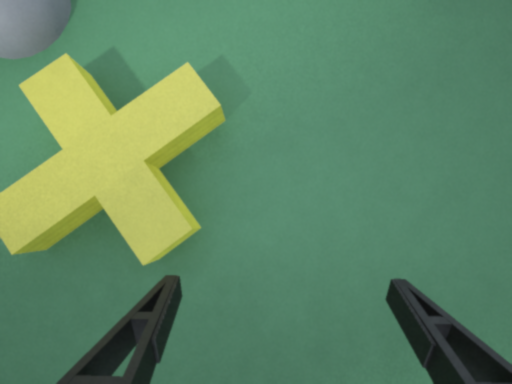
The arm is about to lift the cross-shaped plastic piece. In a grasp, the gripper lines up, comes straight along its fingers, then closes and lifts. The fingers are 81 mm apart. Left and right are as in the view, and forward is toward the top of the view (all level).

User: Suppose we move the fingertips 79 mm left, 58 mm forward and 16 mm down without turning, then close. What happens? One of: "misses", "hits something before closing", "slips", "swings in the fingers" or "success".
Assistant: success

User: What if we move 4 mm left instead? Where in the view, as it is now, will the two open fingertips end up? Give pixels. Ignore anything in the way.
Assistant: (170, 285) and (377, 289)

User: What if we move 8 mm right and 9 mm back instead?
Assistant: (201, 309) and (409, 312)

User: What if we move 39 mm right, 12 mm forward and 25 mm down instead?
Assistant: (275, 248) and (441, 251)

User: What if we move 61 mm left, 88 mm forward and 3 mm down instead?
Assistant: (51, 76) and (235, 79)
